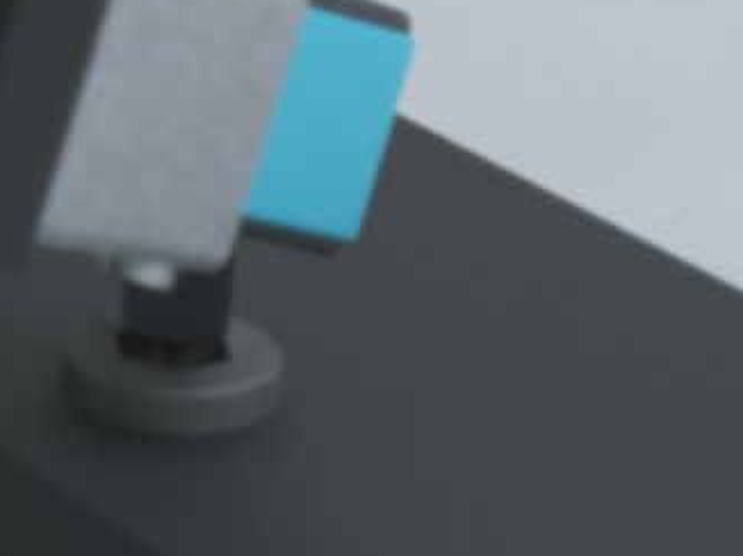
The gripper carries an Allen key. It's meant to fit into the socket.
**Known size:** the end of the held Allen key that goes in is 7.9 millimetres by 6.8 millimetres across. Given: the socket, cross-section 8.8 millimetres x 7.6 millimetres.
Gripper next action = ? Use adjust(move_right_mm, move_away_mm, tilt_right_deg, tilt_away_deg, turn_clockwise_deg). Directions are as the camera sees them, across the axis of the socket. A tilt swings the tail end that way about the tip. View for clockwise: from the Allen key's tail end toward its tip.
adjust(0.0, -0.1, 0, 0, 0)
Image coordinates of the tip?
(174, 327)
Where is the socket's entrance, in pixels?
(172, 346)
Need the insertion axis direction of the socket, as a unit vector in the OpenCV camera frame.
[-0.08, 0.95, 0.31]
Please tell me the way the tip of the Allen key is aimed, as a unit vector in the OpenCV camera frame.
[-0.08, 0.95, 0.31]
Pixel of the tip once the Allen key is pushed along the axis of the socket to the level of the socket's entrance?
(172, 345)
